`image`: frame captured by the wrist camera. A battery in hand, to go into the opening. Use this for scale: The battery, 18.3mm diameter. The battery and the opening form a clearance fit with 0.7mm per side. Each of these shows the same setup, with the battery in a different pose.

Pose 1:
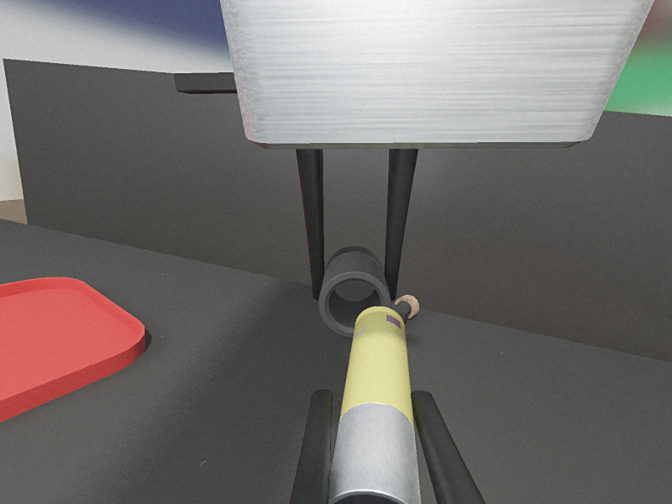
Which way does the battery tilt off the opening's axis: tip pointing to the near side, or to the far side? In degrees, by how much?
3° to the near side

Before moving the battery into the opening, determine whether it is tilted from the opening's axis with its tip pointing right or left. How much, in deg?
6° right

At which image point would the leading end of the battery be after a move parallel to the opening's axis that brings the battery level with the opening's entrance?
[379, 325]

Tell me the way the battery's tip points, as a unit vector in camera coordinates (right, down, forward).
[0.15, -0.34, 0.93]

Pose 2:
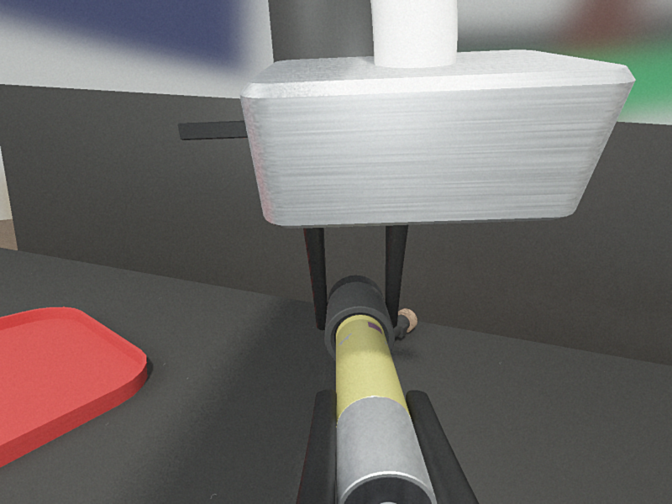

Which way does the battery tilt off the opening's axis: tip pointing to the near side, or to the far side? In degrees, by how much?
1° to the far side

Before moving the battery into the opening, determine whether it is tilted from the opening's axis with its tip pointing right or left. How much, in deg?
1° left

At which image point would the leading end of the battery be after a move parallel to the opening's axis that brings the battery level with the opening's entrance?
[359, 334]

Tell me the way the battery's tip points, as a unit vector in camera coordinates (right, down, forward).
[0.00, -0.23, 0.97]

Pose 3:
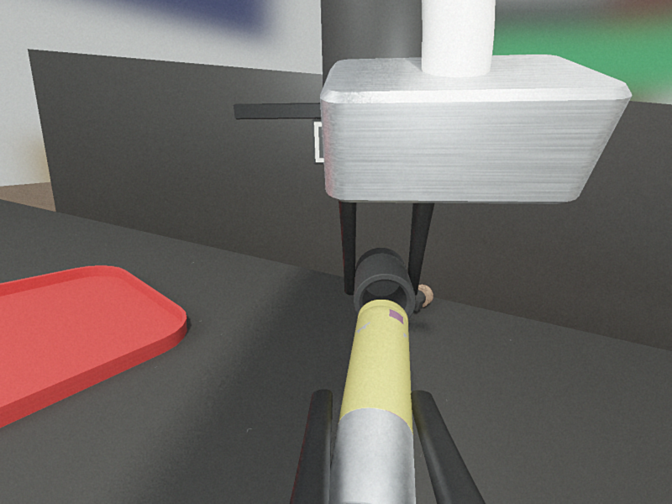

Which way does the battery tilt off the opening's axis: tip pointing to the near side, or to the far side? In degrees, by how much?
5° to the near side

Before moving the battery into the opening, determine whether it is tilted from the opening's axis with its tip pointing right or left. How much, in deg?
7° right

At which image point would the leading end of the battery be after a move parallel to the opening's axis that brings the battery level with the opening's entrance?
[379, 292]

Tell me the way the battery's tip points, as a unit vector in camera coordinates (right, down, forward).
[0.17, -0.43, 0.89]

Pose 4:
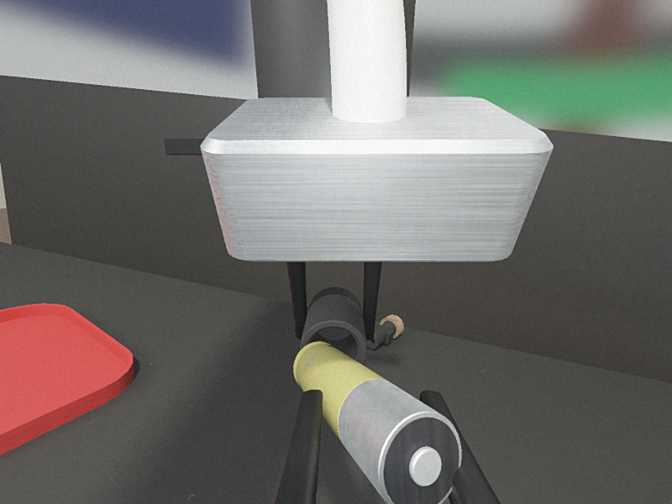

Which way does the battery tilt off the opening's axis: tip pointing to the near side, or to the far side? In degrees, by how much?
21° to the far side

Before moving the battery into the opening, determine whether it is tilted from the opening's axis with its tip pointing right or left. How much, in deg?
20° left

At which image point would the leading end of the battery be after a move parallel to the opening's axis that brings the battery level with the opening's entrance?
[318, 352]

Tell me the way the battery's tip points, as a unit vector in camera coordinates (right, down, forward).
[-0.35, 0.06, 0.93]

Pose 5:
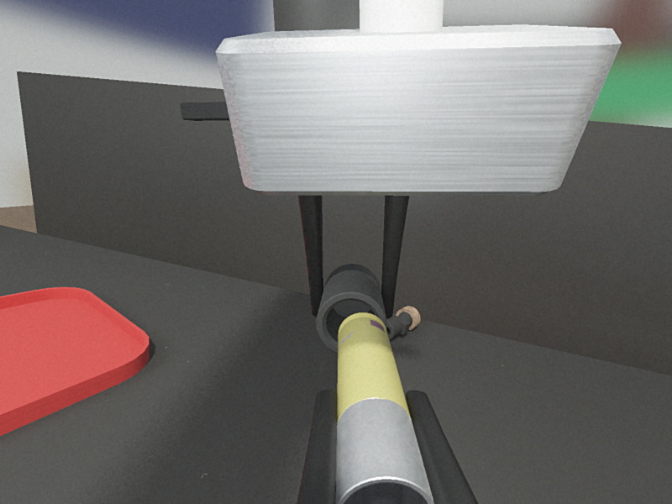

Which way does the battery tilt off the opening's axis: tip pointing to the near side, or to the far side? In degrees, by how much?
0°

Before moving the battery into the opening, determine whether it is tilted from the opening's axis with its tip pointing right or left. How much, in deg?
3° left

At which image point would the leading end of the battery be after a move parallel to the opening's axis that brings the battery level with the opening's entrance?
[362, 331]

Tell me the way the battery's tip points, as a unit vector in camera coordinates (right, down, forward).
[0.02, -0.26, 0.96]

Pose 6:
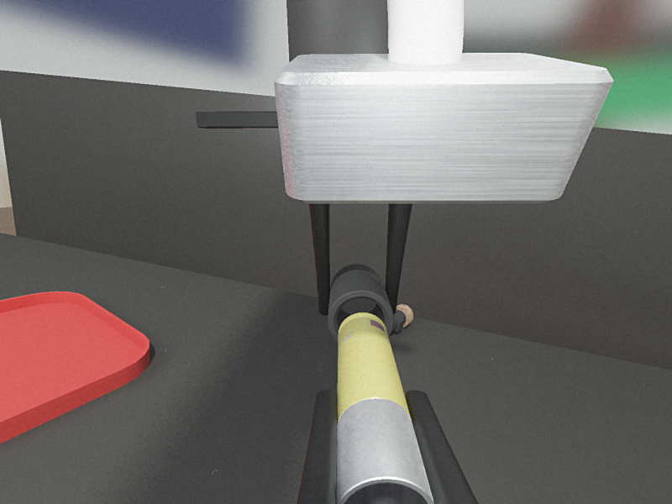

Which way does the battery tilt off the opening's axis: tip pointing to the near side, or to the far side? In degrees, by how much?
0°

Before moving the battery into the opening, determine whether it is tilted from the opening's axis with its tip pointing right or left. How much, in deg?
0°

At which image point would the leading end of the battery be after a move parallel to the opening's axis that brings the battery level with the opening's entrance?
[360, 321]

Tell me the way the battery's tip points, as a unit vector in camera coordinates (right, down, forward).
[0.02, -0.26, 0.96]

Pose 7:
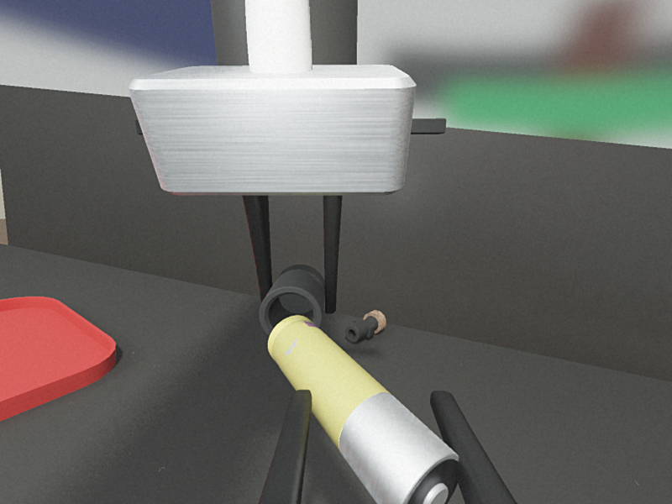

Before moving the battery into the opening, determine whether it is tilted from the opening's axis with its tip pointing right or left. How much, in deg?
33° left

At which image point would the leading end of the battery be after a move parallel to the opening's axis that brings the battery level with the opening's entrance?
[299, 313]

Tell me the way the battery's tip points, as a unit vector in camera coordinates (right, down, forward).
[-0.54, -0.26, 0.80]

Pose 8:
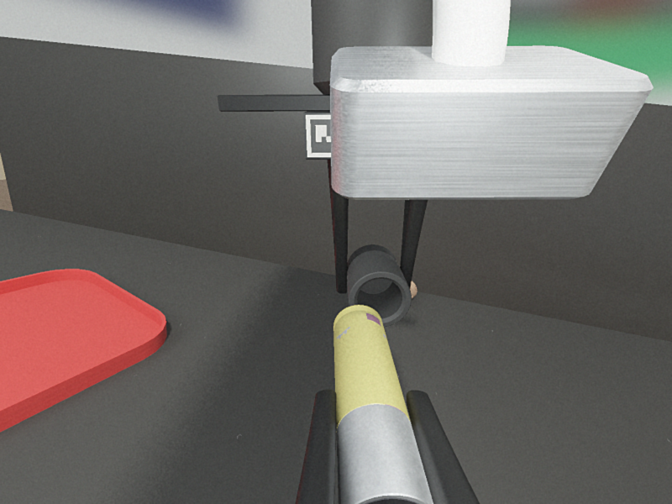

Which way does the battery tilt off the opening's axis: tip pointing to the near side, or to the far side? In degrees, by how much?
1° to the near side

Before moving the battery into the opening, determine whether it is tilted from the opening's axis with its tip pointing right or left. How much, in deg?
1° left

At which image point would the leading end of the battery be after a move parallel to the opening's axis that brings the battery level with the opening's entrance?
[355, 300]

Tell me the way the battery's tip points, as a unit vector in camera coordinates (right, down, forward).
[-0.02, -0.36, 0.93]
